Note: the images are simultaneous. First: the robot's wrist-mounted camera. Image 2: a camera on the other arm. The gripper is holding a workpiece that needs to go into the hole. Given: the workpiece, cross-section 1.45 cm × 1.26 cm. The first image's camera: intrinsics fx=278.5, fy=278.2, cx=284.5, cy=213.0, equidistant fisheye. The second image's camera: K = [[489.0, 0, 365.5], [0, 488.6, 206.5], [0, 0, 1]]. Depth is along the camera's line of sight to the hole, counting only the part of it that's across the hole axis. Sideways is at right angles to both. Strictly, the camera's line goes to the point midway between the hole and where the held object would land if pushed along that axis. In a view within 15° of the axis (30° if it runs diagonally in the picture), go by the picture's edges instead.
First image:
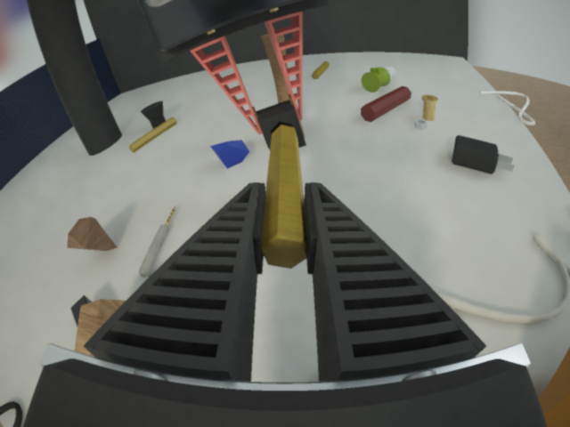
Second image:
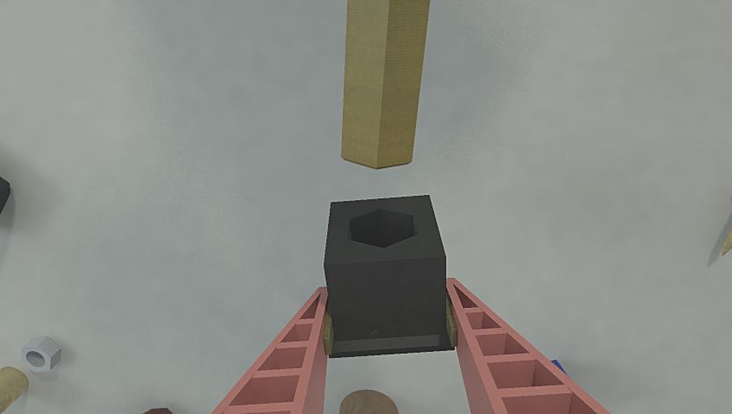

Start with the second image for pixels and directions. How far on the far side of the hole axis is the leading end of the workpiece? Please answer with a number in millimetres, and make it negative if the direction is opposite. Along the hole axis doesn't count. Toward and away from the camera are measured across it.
-4
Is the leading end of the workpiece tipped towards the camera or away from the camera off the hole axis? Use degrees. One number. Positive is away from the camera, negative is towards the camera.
-1
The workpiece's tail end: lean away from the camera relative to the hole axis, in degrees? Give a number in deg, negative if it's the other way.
+1
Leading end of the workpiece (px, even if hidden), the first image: (284, 136)
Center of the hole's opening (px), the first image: (283, 133)
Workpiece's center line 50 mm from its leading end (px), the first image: (284, 183)
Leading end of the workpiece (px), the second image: (376, 155)
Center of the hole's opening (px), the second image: (382, 226)
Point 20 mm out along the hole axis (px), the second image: (375, 136)
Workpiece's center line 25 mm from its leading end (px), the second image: (387, 10)
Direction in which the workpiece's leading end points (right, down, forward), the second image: [-0.06, 0.88, 0.47]
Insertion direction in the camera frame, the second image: [0.08, 0.87, 0.48]
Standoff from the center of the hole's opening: 18 mm
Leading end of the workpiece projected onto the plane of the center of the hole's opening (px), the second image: (382, 237)
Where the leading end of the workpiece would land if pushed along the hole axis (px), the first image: (281, 127)
